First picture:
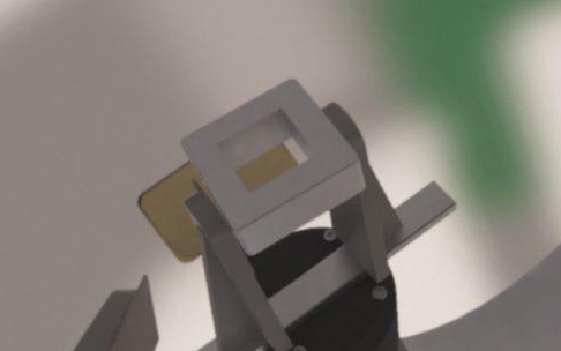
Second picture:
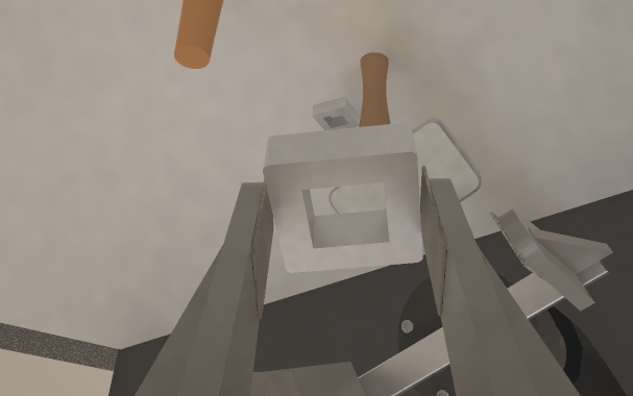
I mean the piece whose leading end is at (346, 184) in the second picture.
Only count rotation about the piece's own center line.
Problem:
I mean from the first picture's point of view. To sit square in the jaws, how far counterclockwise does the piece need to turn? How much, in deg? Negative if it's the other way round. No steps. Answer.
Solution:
+6

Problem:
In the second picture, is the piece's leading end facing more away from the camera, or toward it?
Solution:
away
